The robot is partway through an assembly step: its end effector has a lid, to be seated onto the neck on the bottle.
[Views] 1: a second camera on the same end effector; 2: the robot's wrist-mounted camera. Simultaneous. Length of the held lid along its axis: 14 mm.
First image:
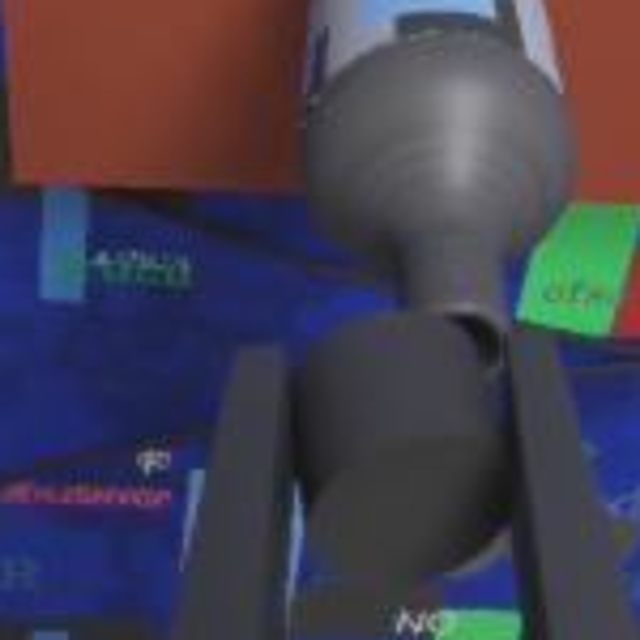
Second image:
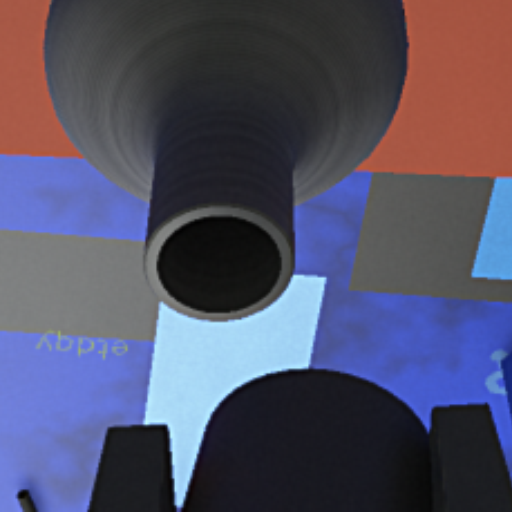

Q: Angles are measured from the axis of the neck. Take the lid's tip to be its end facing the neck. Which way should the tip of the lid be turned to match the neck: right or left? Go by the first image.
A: Right

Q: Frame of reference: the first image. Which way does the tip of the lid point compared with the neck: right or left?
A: Left

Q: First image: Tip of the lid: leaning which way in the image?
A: Left

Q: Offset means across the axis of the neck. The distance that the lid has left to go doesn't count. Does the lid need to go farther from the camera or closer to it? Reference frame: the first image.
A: Farther from the camera, by 9 mm.

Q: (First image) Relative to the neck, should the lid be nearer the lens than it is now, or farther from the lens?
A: Farther

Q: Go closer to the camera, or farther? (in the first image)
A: Farther.

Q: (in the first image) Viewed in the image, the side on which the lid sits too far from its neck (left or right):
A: Left
